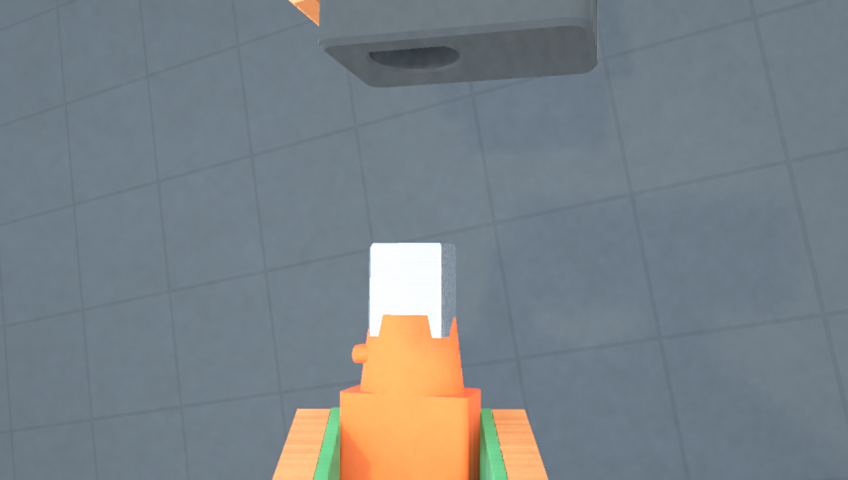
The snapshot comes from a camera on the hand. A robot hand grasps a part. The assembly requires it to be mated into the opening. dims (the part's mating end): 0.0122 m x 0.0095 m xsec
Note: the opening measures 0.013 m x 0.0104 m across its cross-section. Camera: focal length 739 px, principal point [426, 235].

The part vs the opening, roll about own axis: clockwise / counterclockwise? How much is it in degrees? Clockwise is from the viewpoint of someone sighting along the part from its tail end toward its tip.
Clockwise, 0.1 degrees
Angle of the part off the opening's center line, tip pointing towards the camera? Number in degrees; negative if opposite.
0.0
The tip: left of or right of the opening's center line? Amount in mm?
0 mm
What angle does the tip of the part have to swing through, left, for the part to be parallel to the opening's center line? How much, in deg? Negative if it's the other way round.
0.0
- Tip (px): [412, 244]
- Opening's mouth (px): [414, 58]
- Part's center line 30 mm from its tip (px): [411, 462]
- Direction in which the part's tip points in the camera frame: [0.01, -1.00, 0.07]
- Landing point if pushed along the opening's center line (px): [414, 58]
